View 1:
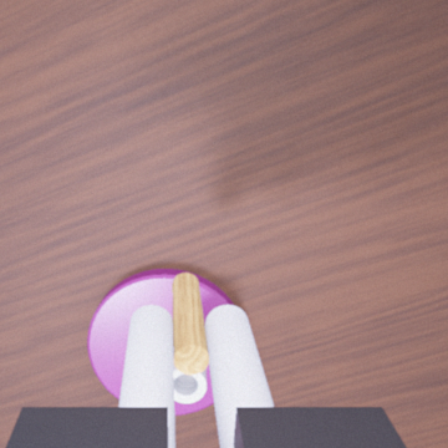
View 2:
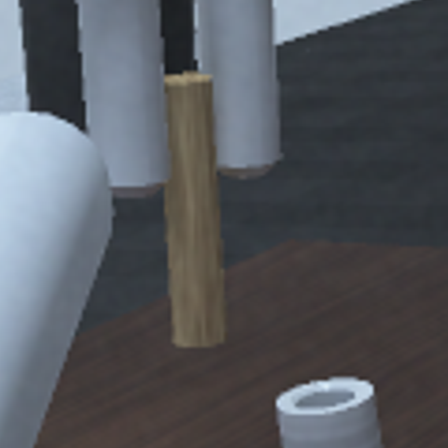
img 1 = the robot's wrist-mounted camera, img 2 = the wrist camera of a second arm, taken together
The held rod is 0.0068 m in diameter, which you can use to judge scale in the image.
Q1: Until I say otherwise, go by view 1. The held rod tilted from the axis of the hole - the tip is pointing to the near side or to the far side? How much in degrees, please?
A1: near side, 3.7°
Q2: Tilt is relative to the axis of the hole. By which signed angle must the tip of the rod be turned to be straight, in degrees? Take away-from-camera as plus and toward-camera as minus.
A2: +3.7°
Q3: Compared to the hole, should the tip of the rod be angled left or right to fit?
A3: Right.
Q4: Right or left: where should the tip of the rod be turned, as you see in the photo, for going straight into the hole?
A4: right
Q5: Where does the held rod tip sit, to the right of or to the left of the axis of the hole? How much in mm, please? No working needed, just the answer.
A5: left, 2.5 mm
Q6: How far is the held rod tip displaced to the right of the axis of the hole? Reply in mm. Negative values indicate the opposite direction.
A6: -2.5
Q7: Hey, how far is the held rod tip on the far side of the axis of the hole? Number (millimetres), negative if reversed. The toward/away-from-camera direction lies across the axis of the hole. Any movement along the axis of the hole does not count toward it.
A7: -29.9
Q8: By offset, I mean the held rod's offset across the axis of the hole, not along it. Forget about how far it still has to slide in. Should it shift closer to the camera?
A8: No
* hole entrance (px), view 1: (185, 386)
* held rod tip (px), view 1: (185, 285)
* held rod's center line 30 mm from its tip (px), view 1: (190, 349)
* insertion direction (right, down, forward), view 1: [0.07, -0.41, 0.91]
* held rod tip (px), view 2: (200, 339)
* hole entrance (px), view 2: (324, 396)
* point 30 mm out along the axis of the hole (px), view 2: (286, 141)
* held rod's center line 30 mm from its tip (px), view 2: (185, 108)
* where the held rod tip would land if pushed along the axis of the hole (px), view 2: (202, 348)
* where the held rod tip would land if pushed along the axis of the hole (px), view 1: (185, 283)
